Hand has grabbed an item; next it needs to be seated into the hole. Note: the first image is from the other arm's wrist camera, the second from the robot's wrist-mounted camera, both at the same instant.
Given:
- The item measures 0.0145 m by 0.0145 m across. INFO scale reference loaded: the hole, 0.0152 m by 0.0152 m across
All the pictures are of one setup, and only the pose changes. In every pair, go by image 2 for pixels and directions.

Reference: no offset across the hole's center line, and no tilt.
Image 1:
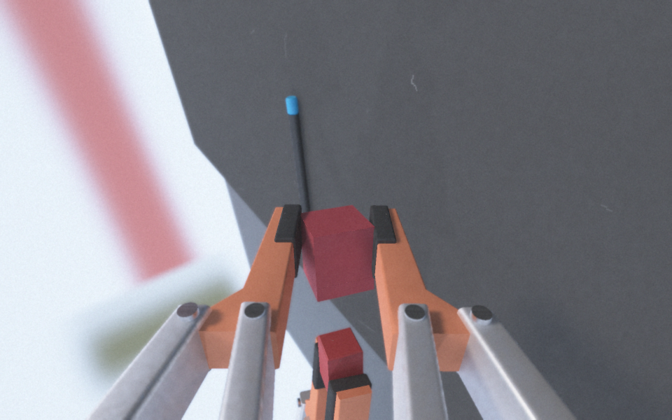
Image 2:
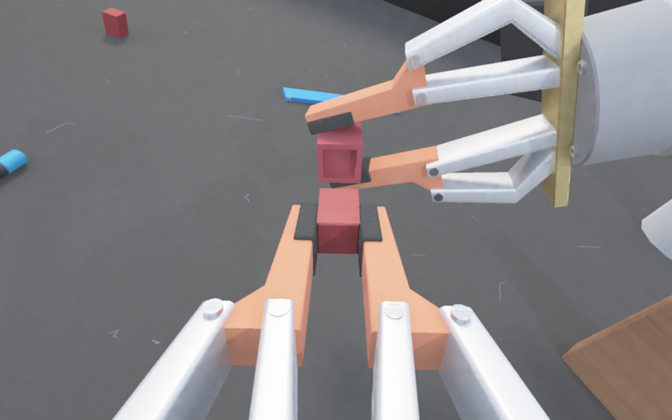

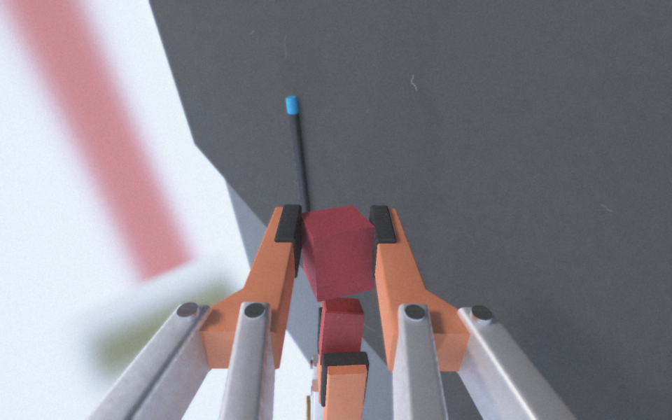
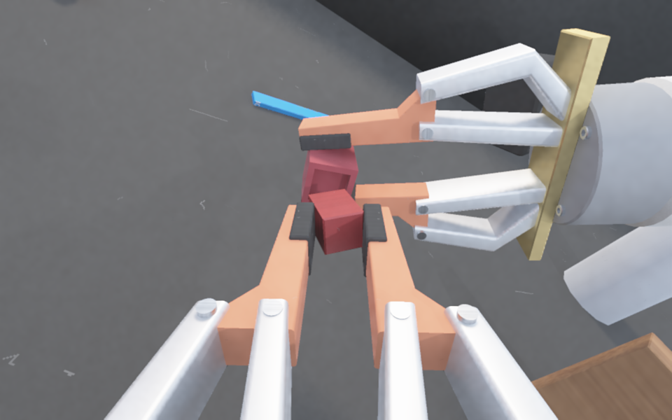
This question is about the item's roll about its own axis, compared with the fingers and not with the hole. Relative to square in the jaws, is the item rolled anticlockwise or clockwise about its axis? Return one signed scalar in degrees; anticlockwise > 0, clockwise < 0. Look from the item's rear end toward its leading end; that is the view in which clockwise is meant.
+3

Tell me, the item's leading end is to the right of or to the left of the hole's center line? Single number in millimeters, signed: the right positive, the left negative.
-1.1

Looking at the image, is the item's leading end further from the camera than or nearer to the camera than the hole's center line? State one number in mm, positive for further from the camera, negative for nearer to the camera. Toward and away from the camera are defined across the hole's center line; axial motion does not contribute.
+1.9

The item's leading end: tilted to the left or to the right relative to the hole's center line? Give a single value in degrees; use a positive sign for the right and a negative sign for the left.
-15
